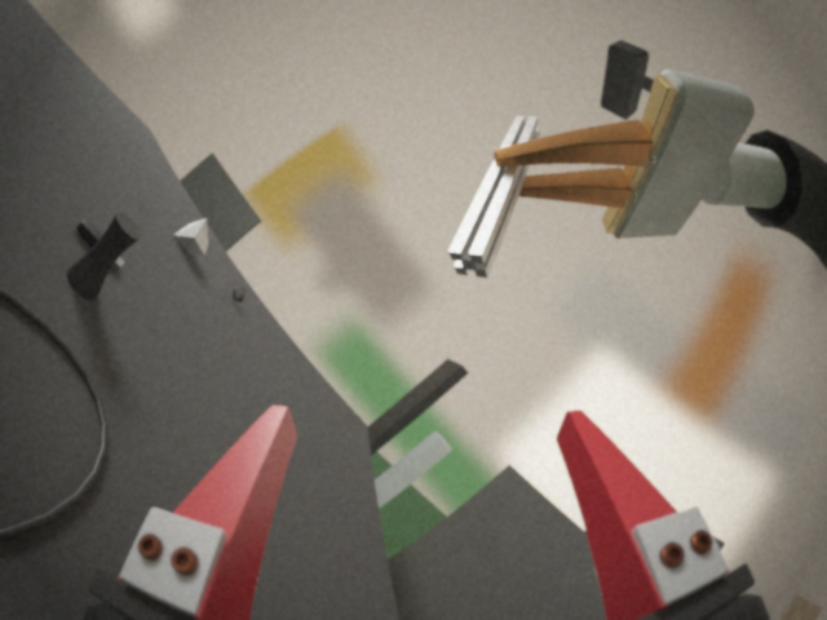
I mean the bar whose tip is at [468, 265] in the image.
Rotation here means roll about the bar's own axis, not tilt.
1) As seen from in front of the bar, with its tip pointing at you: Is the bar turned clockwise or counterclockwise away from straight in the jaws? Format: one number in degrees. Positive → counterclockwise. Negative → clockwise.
14
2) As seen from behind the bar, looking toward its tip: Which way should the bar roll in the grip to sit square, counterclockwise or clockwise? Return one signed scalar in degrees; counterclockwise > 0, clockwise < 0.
14
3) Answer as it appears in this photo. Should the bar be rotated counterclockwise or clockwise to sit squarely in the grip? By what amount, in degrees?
14 deg clockwise
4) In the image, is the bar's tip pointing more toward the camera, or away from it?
Toward
